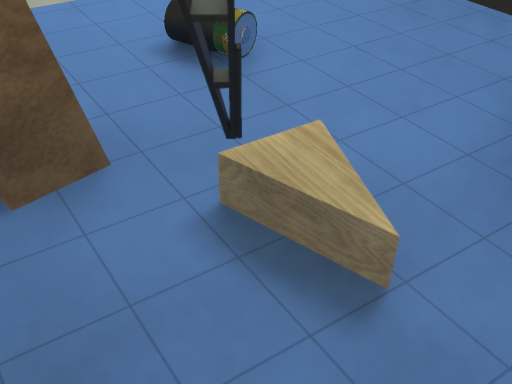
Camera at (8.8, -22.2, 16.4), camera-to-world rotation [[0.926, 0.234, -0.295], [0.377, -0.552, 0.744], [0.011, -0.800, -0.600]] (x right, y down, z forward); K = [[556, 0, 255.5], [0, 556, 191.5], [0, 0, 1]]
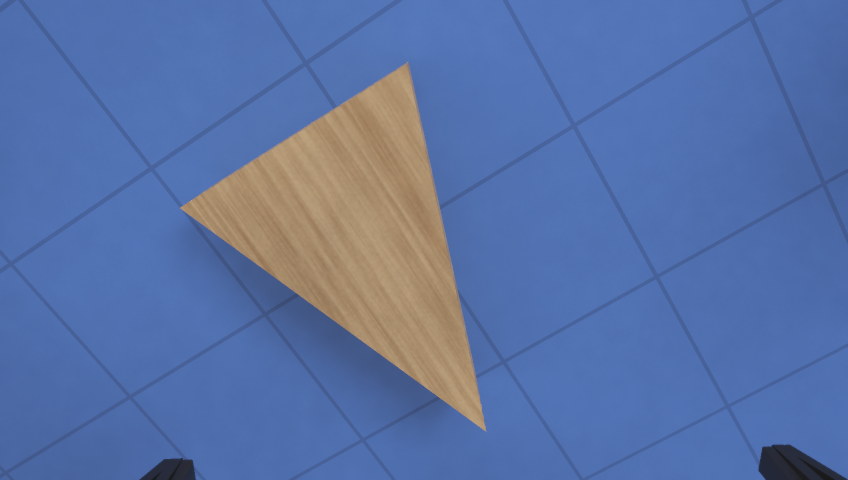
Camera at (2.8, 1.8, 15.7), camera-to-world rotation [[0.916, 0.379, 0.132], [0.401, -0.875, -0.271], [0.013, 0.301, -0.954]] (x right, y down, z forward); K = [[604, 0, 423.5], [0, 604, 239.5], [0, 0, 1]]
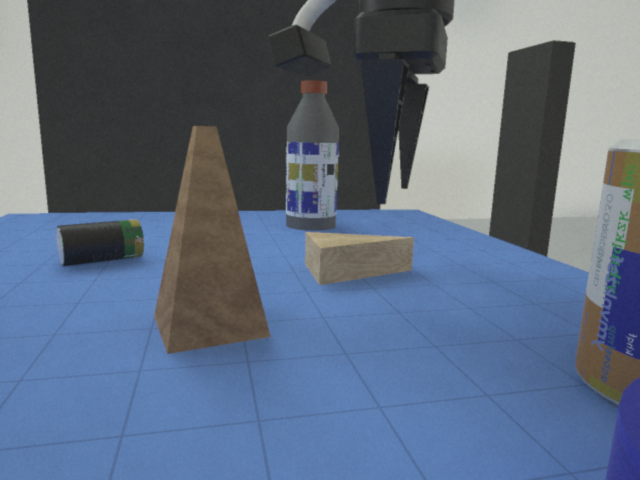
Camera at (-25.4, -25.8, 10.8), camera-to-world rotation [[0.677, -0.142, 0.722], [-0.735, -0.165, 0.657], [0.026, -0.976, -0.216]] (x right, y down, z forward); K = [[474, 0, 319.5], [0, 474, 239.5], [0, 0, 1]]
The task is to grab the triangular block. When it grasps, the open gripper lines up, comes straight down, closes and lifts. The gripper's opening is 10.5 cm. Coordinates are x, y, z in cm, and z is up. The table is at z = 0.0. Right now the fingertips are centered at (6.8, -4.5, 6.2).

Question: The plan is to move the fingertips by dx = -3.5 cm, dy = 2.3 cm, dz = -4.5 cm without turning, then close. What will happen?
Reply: It's held firmly, and lifts cleanly.

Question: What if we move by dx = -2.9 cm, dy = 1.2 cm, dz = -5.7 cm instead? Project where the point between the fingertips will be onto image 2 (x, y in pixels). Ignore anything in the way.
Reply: (377, 252)

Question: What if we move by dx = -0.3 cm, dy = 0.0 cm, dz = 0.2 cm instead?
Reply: (462, 464)

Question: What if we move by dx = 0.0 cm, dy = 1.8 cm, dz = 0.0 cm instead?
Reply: (520, 387)
